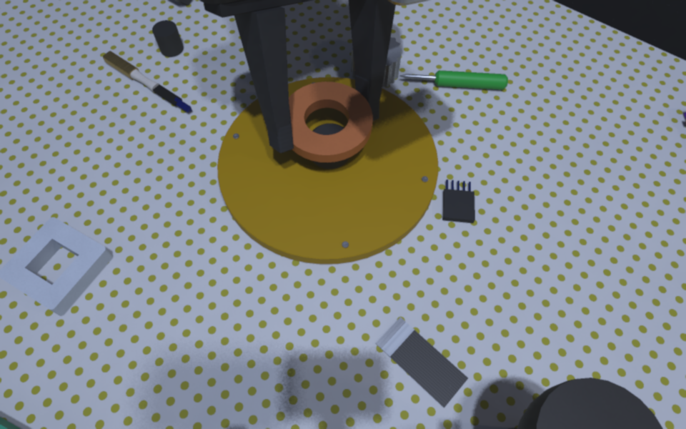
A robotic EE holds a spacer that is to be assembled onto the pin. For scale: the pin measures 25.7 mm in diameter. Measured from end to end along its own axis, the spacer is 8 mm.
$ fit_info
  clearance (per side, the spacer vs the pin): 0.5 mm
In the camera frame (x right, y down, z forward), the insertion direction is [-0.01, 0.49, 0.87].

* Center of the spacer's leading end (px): x=326, y=124
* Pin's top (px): x=329, y=137
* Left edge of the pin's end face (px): x=311, y=138
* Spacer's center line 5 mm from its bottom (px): x=326, y=119
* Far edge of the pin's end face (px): x=329, y=123
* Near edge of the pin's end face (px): x=330, y=152
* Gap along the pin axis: 1.2 mm
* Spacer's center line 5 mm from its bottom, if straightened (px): x=326, y=119
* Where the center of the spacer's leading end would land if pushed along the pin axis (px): x=326, y=126
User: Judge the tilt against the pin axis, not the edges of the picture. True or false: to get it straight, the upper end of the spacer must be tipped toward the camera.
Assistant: False
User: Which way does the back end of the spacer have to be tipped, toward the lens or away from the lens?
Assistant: Away from the lens
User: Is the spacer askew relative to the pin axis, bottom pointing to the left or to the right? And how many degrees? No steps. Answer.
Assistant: 0°
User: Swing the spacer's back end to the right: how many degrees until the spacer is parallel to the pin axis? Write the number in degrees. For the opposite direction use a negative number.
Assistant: 0
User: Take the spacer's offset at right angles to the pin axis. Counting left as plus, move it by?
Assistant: -1.5 mm
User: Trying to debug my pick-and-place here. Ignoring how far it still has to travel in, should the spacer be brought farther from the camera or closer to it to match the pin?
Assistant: Closer
